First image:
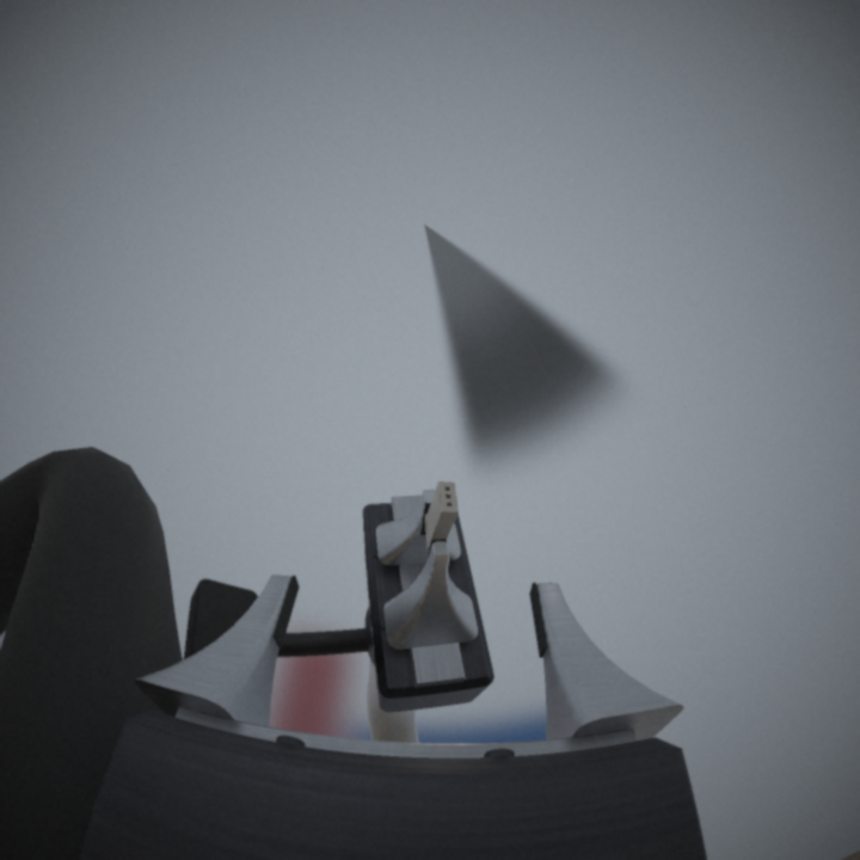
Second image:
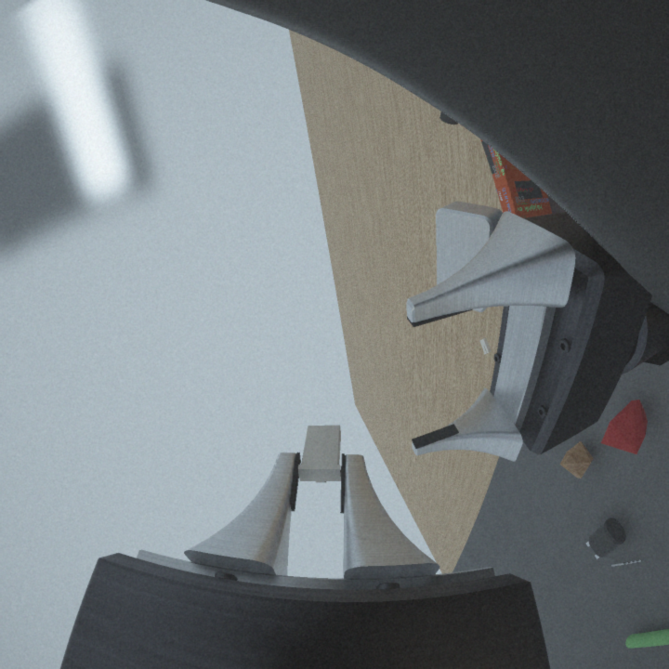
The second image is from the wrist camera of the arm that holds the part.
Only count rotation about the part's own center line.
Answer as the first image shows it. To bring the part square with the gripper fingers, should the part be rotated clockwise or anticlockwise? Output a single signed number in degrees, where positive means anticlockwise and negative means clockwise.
5

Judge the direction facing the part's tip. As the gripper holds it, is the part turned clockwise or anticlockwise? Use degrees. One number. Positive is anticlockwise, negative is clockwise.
-5

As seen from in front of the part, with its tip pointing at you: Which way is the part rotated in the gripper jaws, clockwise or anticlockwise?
Clockwise

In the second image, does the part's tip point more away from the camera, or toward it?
Away
